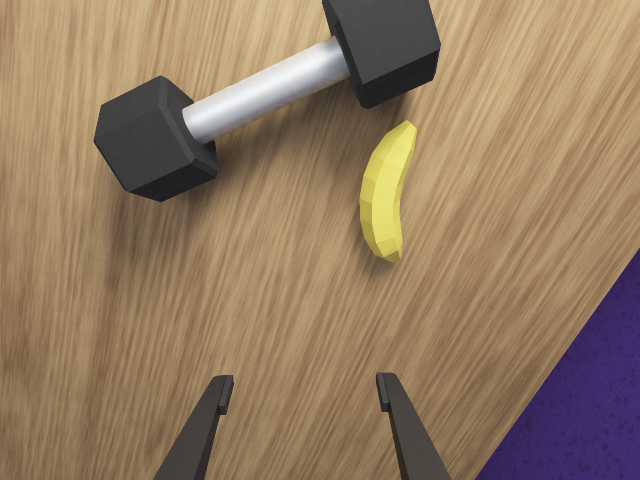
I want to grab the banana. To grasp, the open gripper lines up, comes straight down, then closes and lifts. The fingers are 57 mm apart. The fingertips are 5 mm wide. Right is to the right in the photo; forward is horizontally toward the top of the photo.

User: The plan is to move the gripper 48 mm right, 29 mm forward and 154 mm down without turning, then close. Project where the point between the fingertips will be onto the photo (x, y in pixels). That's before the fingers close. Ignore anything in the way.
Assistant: (375, 196)

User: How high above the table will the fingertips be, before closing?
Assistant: 8 mm

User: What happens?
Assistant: It's held firmly, and lifts cleanly.
